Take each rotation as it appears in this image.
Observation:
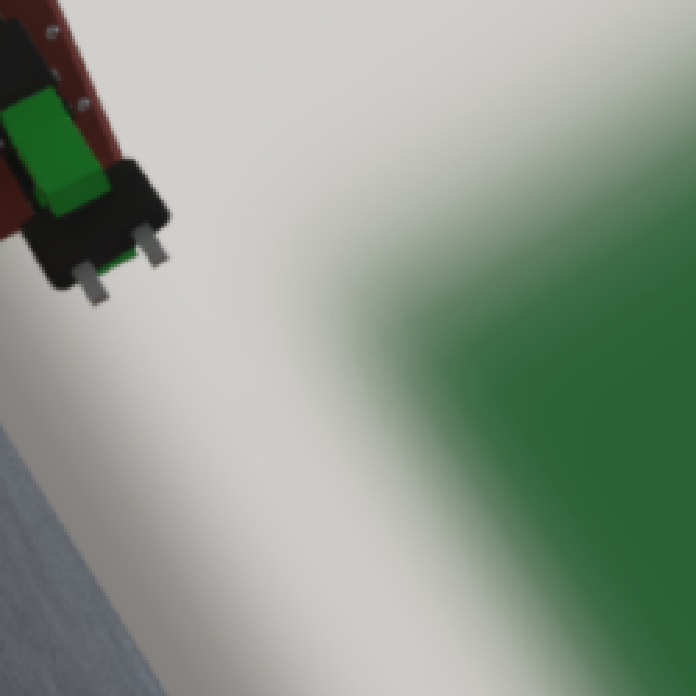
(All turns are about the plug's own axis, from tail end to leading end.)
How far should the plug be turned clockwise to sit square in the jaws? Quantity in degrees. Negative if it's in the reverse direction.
7
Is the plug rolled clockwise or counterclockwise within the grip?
Counterclockwise
